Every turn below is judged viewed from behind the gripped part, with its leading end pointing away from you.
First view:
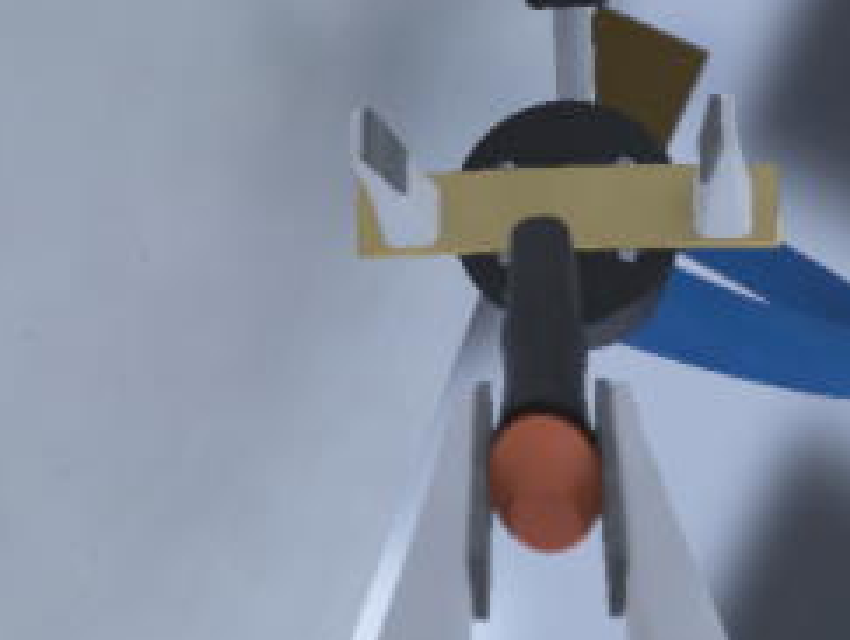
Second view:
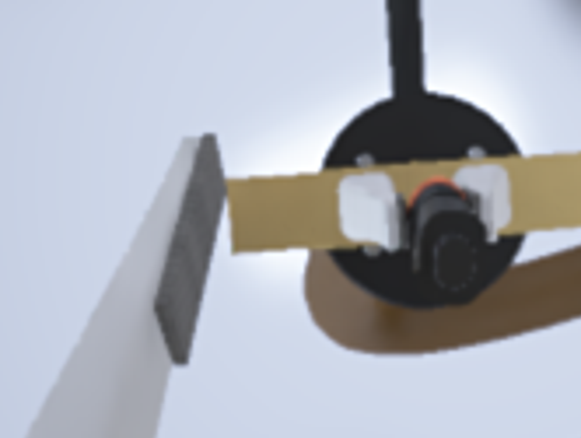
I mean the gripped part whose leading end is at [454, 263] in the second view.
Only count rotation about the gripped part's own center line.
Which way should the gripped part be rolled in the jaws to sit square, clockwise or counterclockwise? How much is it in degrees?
clockwise, 10°

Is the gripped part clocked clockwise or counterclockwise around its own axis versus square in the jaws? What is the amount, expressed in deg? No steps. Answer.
counterclockwise, 10°
